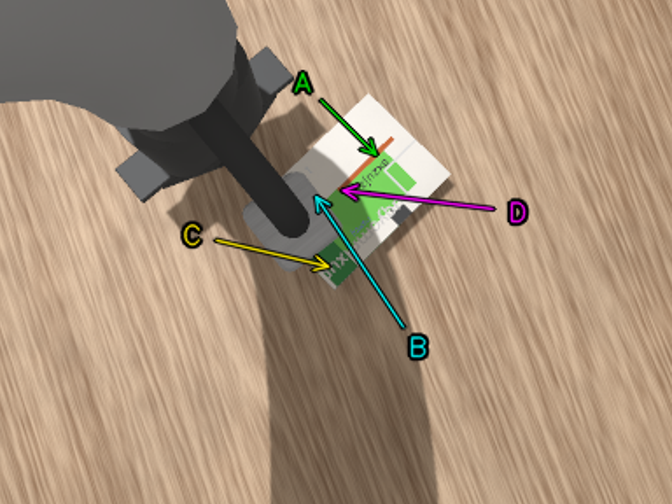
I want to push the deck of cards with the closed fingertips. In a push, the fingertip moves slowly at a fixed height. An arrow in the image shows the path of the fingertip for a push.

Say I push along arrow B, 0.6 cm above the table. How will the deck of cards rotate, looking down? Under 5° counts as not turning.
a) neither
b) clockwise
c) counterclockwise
b
